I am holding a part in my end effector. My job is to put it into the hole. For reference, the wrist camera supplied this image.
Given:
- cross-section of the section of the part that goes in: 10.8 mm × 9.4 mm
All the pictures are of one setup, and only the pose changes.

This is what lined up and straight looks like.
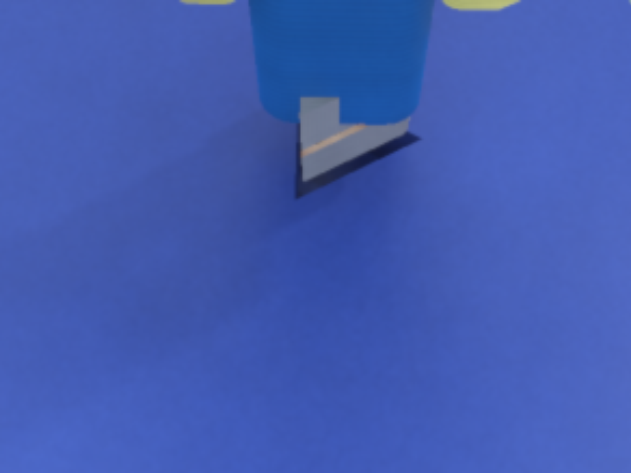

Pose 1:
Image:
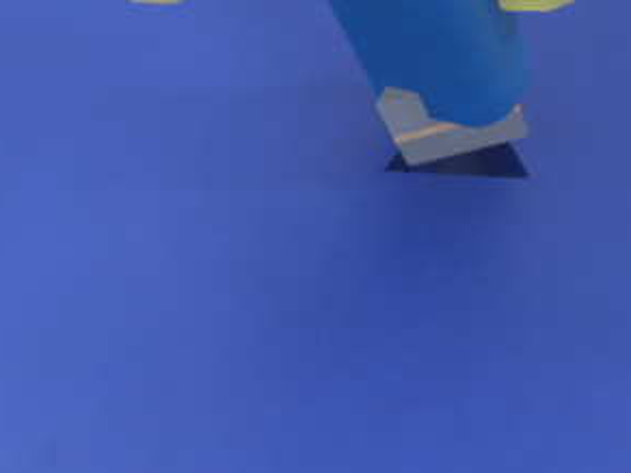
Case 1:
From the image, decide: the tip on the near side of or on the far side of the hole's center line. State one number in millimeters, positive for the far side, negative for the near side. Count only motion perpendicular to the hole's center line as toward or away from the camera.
0
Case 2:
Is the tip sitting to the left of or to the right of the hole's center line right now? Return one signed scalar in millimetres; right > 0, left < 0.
1
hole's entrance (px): [459, 138]
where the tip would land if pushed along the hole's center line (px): [466, 136]

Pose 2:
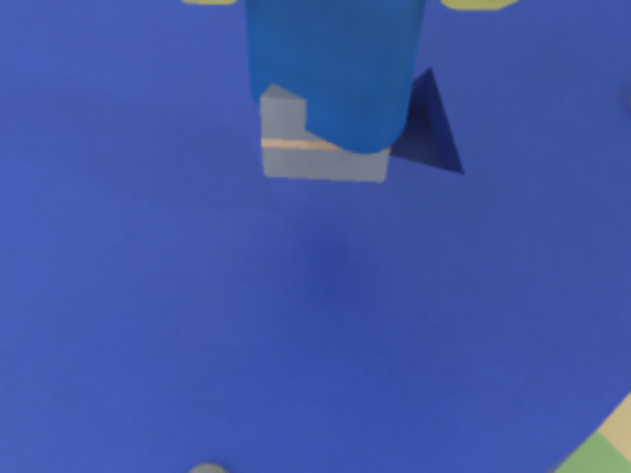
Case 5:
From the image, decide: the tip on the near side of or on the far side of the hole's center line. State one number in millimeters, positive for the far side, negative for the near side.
-10
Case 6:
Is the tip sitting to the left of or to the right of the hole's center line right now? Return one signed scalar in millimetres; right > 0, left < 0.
-8
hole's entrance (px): [411, 127]
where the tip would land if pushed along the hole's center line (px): [325, 204]

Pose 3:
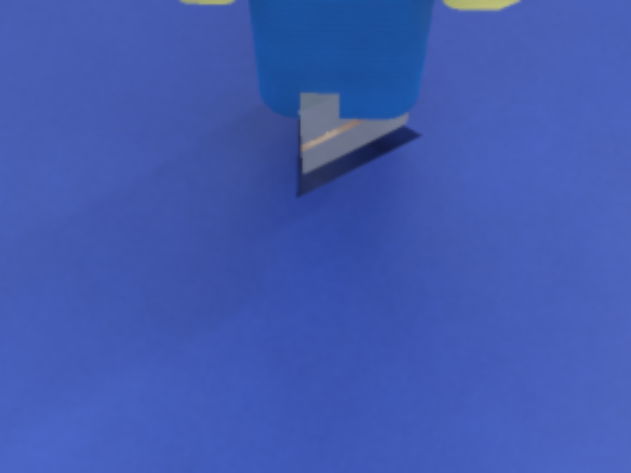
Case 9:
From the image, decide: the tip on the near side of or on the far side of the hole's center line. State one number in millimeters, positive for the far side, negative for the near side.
0
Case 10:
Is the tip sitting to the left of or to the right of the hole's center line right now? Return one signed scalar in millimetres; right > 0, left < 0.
0
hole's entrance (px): [339, 133]
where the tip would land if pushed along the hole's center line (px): [338, 132]

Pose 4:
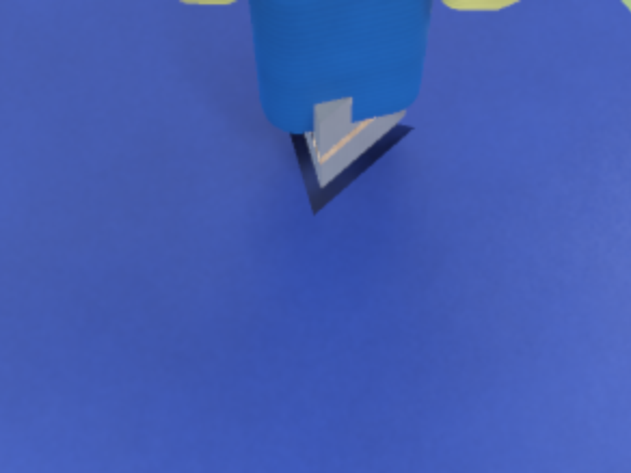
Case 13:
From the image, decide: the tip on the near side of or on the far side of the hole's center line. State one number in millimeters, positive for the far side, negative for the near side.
0
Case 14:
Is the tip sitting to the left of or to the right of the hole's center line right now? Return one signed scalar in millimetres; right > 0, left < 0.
0
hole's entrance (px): [335, 145]
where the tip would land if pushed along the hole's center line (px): [338, 146]

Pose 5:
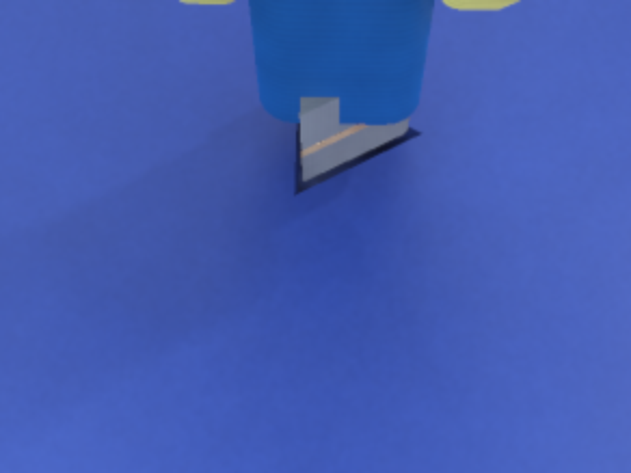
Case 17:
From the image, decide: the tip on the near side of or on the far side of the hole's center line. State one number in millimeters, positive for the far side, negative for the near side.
0
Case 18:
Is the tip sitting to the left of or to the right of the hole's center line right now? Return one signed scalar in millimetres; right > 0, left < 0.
0
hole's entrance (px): [338, 132]
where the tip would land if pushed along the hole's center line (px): [338, 133]

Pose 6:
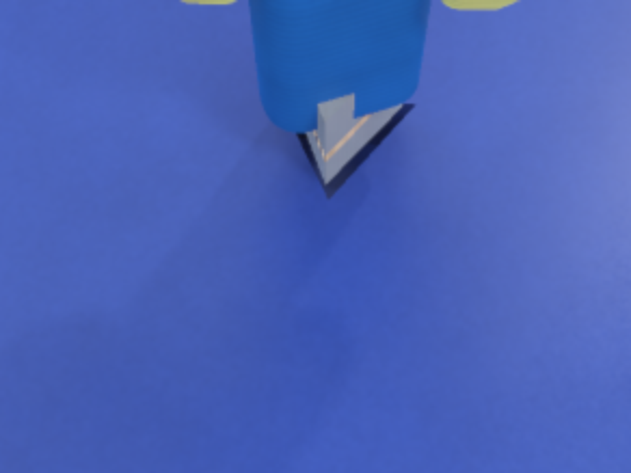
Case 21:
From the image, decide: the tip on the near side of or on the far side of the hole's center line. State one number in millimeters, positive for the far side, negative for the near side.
0
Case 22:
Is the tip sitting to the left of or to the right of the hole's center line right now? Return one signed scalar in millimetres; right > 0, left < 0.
0
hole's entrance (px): [339, 131]
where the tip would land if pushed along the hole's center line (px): [338, 133]

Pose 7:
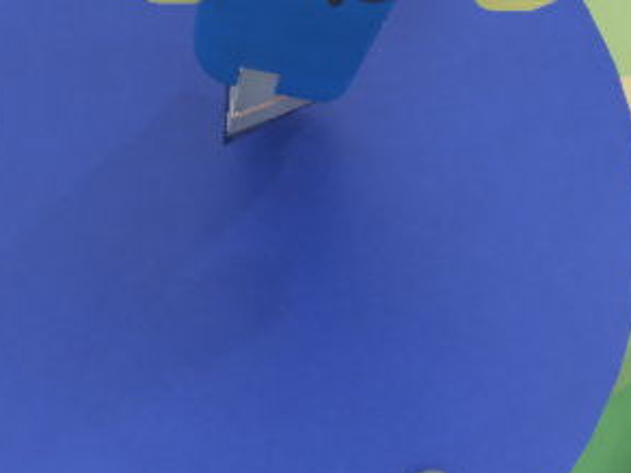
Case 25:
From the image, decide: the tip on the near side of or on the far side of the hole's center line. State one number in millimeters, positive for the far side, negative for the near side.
-2
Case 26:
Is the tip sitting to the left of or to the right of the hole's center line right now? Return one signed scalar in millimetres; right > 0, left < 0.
0
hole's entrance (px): [266, 85]
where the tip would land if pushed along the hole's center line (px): [266, 108]
